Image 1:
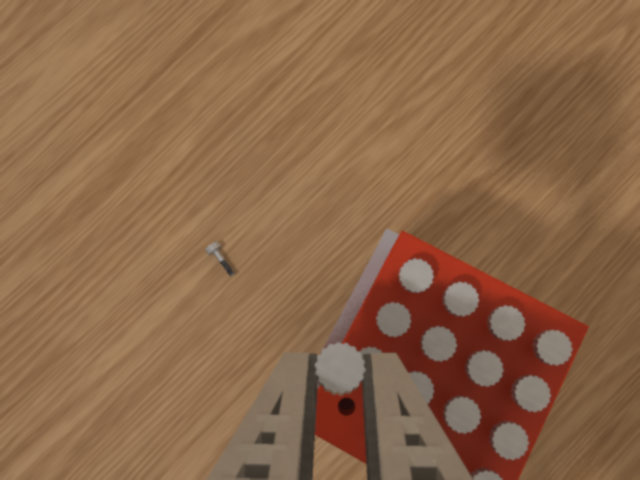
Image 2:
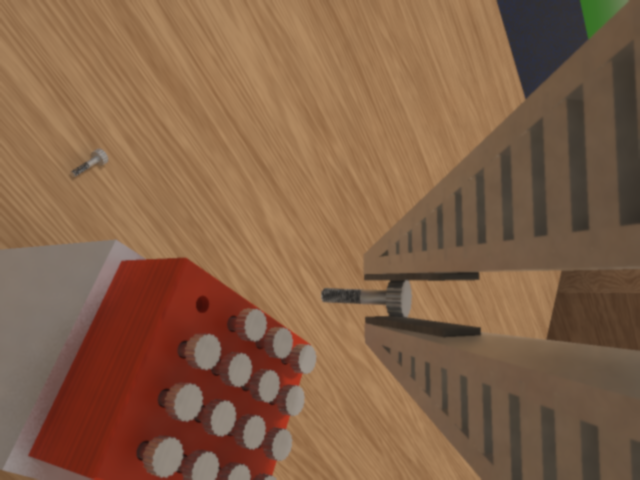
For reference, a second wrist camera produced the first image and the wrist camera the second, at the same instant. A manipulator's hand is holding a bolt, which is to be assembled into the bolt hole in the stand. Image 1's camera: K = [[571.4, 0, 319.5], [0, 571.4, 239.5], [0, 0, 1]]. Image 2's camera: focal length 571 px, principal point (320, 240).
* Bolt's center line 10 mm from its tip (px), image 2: (370, 297)
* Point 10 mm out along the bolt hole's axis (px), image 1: (347, 412)
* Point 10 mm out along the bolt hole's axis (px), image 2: (234, 305)

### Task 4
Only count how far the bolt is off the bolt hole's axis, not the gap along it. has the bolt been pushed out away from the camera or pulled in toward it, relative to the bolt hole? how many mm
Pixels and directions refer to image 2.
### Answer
pushed out away from the camera, 7 mm
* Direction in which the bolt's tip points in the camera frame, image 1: [0.00, 0.37, 0.93]
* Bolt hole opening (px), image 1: (346, 406)
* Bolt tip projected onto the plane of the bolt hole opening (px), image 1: (337, 373)
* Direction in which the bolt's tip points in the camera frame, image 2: [-0.91, 0.00, 0.42]
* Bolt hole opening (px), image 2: (202, 304)
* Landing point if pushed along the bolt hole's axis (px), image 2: (225, 294)
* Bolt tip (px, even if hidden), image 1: (336, 383)

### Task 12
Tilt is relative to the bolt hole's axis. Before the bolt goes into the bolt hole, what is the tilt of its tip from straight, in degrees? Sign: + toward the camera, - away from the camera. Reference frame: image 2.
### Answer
+12°
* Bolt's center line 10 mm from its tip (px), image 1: (338, 374)
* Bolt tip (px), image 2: (323, 295)

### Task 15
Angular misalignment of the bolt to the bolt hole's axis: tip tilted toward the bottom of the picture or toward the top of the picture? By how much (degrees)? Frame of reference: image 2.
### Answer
1° up

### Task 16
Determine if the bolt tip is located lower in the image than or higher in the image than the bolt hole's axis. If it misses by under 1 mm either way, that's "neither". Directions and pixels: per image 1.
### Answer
Higher

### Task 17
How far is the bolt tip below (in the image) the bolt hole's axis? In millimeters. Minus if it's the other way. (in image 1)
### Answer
-7

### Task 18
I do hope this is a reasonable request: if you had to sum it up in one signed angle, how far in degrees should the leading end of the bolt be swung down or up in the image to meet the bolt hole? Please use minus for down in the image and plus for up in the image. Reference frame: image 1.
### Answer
+12°

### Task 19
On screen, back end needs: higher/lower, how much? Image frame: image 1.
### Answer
Lower, 12°
